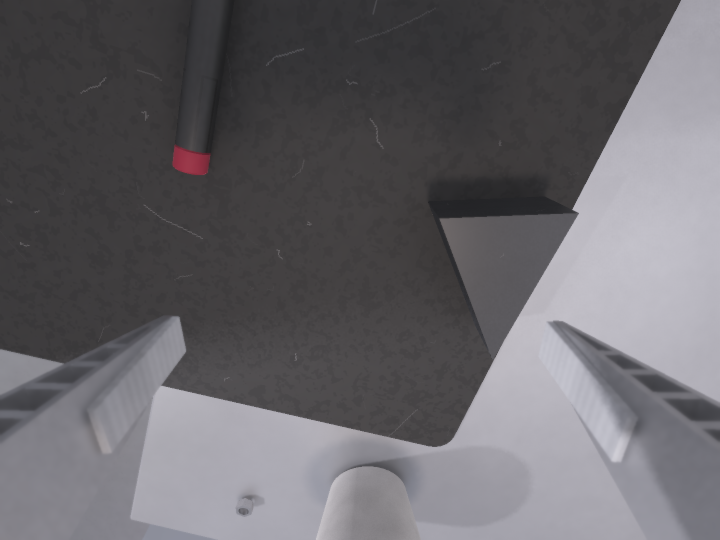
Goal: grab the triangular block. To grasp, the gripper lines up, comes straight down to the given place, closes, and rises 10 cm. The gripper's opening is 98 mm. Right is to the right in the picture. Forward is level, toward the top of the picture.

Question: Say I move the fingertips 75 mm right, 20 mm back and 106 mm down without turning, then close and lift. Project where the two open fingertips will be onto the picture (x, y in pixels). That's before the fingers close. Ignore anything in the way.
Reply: [410, 260] and [588, 263]

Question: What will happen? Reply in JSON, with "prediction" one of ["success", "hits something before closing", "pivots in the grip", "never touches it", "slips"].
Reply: {"prediction": "success"}

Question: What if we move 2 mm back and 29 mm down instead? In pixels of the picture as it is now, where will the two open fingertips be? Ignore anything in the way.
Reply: [221, 293] and [504, 297]

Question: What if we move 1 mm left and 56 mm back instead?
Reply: [210, 477] and [505, 482]

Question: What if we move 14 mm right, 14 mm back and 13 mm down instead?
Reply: [252, 349] and [557, 353]

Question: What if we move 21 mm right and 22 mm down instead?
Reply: [277, 297] and [578, 301]
